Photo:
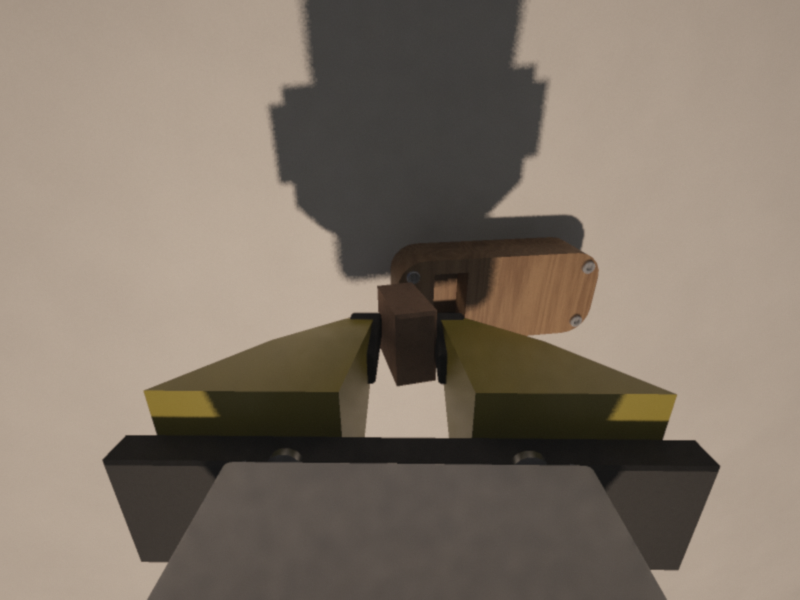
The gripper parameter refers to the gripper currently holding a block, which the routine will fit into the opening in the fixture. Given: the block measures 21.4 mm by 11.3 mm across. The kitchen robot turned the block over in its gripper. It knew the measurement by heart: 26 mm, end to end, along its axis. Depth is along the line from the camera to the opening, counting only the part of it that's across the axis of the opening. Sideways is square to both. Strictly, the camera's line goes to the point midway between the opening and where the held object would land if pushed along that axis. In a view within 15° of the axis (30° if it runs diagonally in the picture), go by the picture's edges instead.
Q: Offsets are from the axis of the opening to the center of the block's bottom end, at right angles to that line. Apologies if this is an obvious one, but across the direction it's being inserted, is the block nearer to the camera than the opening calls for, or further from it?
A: nearer
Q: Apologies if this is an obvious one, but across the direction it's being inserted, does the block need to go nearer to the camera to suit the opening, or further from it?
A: further
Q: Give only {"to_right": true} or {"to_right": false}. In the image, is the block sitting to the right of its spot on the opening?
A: {"to_right": false}
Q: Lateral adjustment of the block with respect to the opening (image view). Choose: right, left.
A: Right
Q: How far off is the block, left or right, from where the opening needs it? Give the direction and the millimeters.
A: 19.1 mm left
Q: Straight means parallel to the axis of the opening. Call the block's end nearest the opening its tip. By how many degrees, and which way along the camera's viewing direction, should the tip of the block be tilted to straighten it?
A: 3° toward the camera
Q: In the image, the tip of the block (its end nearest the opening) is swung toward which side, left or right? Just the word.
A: left
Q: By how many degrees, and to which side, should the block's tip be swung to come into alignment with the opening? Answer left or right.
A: 7 degrees, right
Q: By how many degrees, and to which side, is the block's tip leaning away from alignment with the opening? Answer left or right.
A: 7 degrees, left
